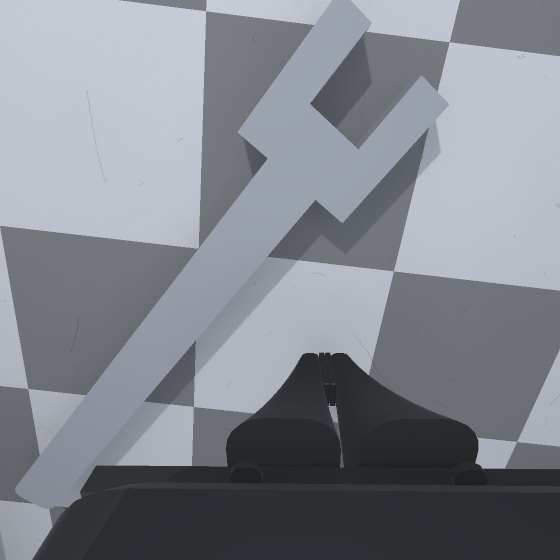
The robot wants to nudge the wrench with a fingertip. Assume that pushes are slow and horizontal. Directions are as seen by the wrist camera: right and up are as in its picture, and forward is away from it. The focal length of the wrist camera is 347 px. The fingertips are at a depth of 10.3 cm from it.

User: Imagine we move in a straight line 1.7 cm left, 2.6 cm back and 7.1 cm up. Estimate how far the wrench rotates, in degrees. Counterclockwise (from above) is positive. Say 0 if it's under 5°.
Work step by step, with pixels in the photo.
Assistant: The push goes from (324, 362) to (261, 73).
In the photo, it goes mostly up.
The center of mass is at (187, 307).
The push's line passes right of the center of mass.
Pushing up, right of the center of mass, turns it counterclockwise.
Answer: 21
